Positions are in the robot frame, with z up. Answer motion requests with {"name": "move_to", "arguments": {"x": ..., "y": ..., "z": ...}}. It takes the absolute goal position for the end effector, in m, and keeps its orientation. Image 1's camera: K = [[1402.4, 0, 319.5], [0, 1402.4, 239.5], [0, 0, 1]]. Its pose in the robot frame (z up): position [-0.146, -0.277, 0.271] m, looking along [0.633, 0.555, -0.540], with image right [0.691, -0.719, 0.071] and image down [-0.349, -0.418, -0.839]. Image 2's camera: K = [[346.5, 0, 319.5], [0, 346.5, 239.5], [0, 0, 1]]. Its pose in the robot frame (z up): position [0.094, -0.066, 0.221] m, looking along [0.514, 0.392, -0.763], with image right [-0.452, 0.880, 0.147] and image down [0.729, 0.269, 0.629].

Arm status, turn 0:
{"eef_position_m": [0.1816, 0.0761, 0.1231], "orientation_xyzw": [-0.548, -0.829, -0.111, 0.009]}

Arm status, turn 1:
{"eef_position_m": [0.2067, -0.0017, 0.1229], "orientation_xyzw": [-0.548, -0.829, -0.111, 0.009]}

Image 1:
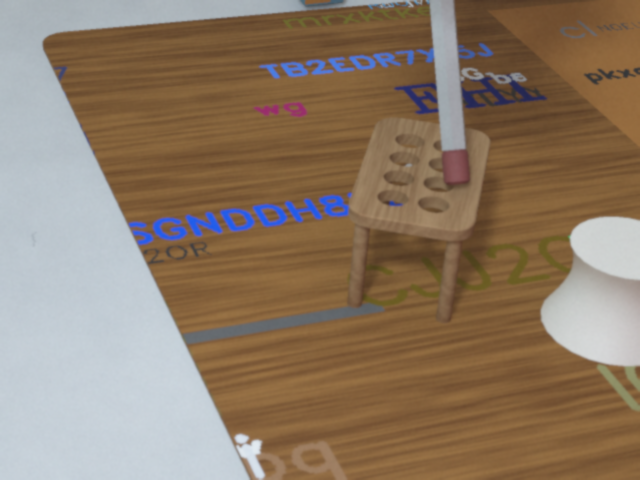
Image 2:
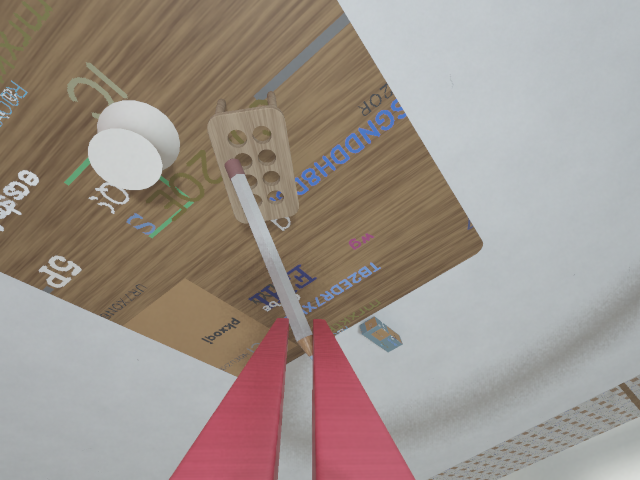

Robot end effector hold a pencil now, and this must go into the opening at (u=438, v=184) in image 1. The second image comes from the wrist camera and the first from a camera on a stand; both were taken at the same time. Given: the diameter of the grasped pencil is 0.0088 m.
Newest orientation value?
[-0.548, -0.829, -0.111, 0.009]
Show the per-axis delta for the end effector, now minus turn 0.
[0.0251, -0.0778, -0.0002]
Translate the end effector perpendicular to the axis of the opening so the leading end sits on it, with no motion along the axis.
{"name": "move_to", "arguments": {"x": 0.2044, "y": 0.0041, "z": 0.1229}}
